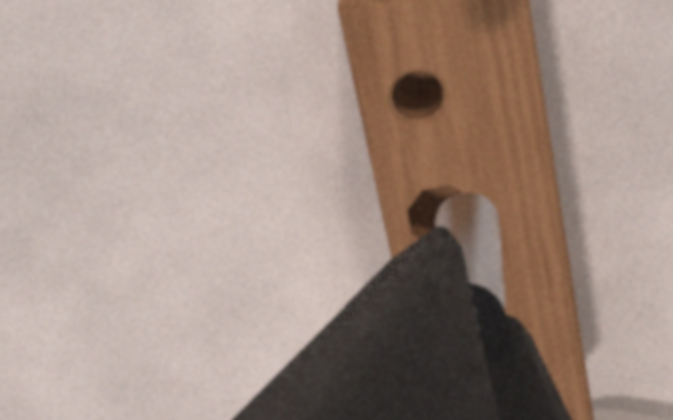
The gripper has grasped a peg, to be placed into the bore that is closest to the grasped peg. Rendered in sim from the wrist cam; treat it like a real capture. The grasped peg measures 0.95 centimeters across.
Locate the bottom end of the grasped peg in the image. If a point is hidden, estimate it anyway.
(467, 222)
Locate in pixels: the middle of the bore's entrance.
(418, 97)
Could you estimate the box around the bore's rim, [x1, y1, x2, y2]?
[392, 73, 444, 121]
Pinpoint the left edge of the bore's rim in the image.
(392, 103)
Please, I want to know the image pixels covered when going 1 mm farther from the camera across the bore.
4.9
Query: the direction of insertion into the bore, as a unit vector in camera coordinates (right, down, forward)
[-0.09, -0.29, 0.95]
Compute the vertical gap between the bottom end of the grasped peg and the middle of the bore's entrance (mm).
45.2 mm
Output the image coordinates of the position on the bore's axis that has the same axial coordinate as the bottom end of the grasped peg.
(439, 216)
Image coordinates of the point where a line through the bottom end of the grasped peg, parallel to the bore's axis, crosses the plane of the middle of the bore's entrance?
(440, 103)
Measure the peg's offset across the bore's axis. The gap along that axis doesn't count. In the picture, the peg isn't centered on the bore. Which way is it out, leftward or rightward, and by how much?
Rightward, 3.9 mm
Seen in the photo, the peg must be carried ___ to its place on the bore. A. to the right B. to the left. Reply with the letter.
B
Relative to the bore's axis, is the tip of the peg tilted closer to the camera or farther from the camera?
farther
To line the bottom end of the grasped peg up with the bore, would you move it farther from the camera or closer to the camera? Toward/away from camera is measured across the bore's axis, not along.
closer
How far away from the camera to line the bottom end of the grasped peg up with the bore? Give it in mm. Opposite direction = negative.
-2.0
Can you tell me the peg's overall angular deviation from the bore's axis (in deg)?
11°
